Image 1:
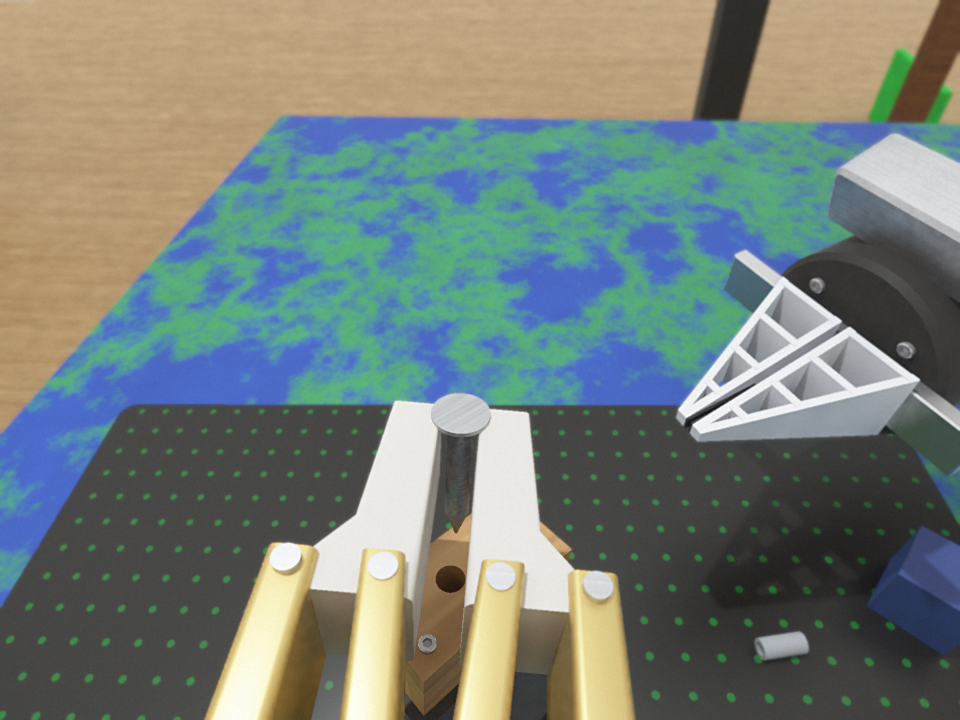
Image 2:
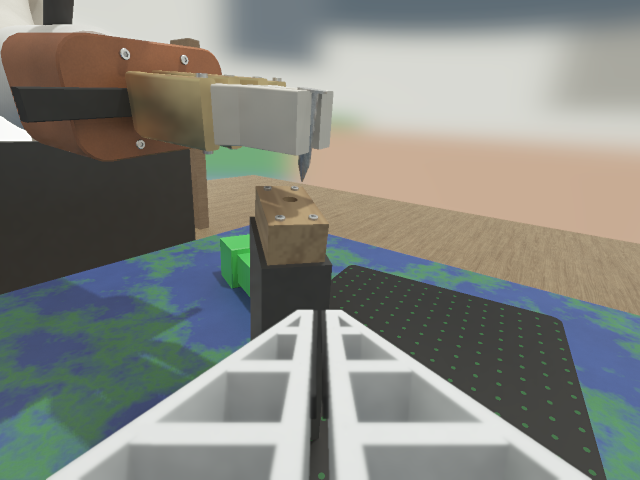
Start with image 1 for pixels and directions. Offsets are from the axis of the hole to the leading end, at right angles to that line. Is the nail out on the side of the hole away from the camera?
Yes

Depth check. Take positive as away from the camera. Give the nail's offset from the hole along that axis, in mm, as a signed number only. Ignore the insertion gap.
+6

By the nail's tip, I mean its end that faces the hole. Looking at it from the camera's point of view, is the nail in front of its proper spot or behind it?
behind

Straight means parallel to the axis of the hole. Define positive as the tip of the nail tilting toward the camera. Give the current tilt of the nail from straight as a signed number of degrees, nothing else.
2

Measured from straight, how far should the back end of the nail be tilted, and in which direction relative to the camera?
2°, toward the camera

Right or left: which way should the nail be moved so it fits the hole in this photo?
left

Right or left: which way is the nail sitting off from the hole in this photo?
right

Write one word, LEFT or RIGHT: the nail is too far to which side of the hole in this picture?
RIGHT
